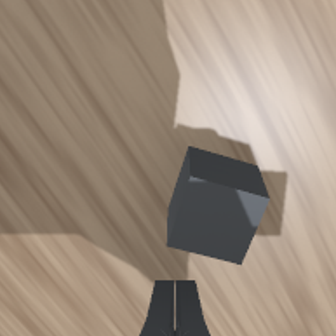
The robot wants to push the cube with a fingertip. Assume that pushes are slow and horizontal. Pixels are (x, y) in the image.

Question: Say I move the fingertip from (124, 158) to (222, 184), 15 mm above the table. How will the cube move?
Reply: It slides, and turns clockwise by about 35° (seen from above).

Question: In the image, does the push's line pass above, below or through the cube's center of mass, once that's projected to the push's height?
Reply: Above it

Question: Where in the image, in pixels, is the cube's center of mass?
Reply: (214, 204)

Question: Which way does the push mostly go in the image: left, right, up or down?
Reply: right
